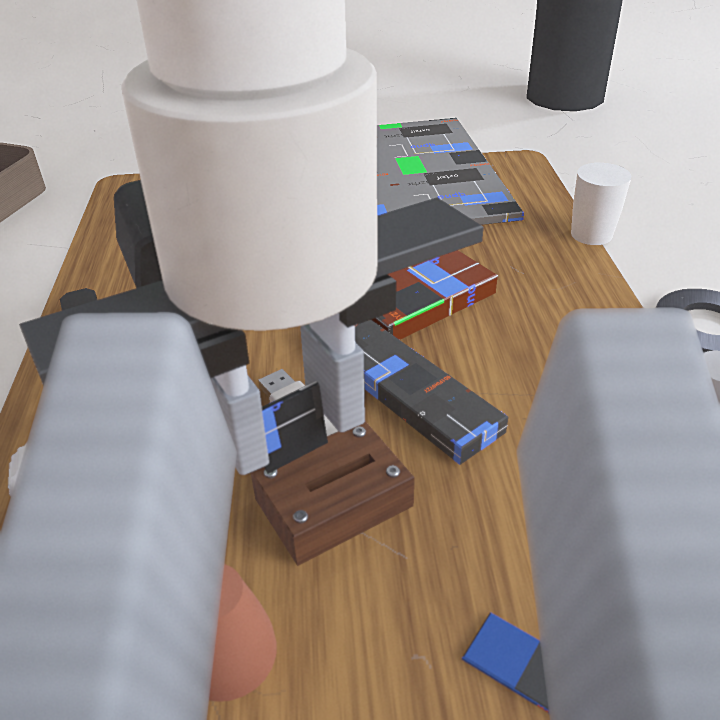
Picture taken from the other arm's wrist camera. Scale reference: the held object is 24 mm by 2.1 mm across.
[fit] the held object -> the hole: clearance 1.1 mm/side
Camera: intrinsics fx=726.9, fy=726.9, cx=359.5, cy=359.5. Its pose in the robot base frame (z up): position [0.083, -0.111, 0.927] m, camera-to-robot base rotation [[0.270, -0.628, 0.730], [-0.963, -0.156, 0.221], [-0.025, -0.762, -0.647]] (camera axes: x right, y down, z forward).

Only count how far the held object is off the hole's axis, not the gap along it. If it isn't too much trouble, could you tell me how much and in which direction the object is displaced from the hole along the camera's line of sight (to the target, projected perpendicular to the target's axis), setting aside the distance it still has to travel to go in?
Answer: 5.6 mm away from the camera

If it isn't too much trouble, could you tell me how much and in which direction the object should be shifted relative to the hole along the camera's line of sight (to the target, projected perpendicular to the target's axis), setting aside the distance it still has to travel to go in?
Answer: 5.6 mm toward the camera

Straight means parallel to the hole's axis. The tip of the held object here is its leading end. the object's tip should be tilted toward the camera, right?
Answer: yes

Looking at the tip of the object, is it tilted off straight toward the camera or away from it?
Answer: Away

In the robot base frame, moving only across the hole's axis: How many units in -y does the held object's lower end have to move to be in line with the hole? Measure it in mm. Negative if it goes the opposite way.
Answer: 15.7

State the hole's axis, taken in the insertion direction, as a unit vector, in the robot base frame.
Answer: [0.00, 0.00, -1.00]

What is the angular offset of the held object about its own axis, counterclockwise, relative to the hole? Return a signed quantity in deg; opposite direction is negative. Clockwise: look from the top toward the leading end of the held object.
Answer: 0

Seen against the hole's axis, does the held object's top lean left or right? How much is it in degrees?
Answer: left, 3°

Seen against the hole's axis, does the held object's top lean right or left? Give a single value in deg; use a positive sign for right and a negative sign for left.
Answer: -3

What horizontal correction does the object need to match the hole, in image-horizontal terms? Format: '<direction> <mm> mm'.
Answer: right 14.6 mm

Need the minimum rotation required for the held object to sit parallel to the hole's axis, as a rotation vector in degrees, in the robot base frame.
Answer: [0, 7, 0]

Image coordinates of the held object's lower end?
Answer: x=297, y=456

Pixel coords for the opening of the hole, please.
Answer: x=340, y=472

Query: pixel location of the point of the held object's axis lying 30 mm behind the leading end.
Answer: x=285, y=401

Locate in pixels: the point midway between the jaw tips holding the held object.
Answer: x=288, y=426

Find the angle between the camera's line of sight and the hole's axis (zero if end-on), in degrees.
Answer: 41°

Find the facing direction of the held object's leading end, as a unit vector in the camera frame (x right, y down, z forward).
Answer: [0.06, 0.68, 0.73]

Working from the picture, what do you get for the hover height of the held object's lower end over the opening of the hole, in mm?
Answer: 4.2 mm

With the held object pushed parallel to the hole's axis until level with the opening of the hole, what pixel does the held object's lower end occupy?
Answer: x=298, y=464

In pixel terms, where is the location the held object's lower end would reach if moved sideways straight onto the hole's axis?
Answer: x=340, y=464
